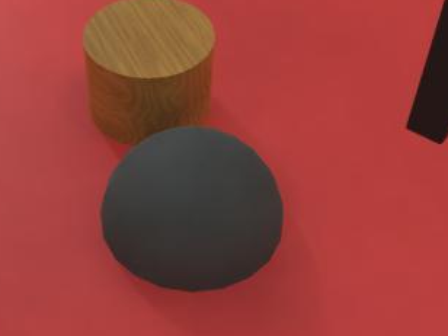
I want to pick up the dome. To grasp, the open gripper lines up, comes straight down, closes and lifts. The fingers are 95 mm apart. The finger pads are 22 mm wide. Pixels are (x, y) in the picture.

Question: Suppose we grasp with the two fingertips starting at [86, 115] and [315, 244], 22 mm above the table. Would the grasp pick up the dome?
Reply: No.
